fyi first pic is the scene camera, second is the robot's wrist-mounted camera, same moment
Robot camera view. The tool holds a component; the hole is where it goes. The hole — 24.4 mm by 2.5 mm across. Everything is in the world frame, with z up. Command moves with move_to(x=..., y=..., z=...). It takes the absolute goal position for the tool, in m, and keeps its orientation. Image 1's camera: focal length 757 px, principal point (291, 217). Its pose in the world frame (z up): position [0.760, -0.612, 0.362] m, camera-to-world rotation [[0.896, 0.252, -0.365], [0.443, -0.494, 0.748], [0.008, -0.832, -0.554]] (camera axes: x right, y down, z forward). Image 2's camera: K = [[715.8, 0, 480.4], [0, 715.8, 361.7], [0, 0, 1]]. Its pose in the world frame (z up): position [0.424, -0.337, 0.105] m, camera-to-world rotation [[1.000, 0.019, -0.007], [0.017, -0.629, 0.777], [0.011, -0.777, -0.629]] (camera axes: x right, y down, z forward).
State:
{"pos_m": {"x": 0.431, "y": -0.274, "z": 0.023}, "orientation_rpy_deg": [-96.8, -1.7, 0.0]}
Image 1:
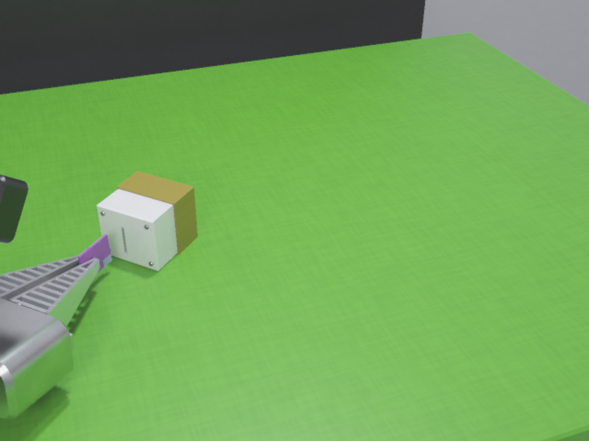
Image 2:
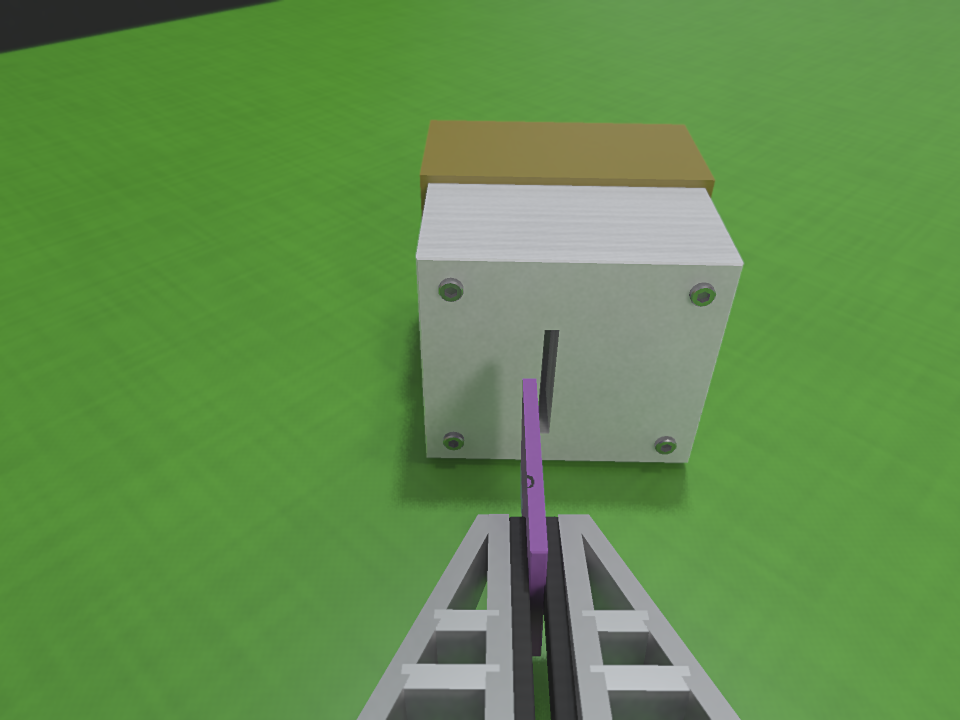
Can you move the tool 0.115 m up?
move_to(x=0.431, y=-0.274, z=0.138)

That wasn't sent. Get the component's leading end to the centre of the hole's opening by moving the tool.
move_to(x=0.435, y=-0.260, z=0.022)
